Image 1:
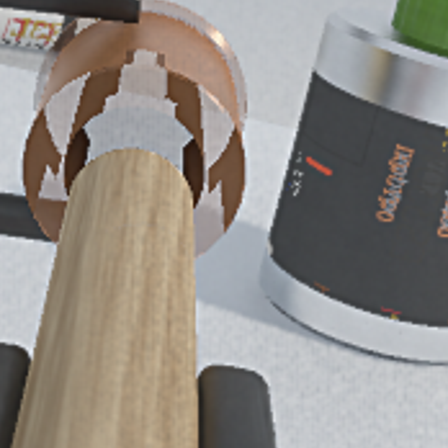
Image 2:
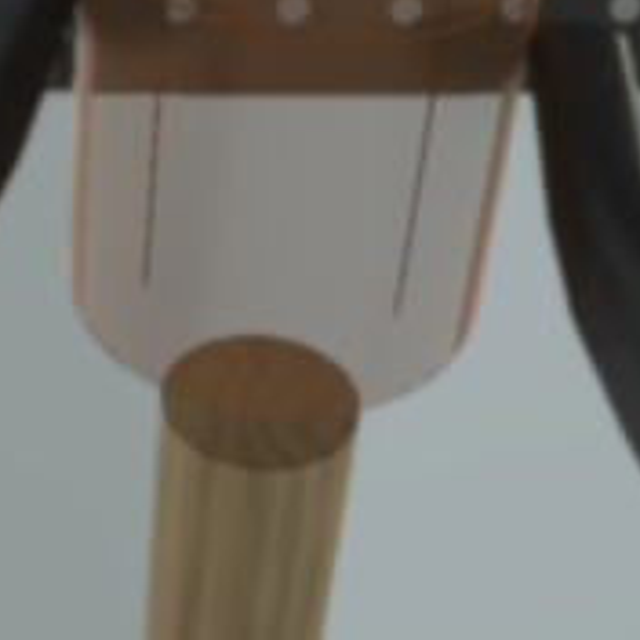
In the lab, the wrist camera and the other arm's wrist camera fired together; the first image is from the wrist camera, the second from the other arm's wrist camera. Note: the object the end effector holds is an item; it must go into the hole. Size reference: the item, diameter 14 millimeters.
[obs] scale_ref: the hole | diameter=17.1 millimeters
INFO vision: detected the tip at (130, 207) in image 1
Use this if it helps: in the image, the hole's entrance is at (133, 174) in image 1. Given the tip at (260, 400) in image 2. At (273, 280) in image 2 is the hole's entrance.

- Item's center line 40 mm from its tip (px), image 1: (112, 381)
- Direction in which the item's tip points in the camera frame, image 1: [0.05, -0.30, 0.95]
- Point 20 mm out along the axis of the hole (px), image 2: (248, 482)
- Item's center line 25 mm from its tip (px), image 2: (234, 619)
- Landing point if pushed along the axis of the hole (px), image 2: (275, 280)
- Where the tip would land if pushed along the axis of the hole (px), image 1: (133, 173)
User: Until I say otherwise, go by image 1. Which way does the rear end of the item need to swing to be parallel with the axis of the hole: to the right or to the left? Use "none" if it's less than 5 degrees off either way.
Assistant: none
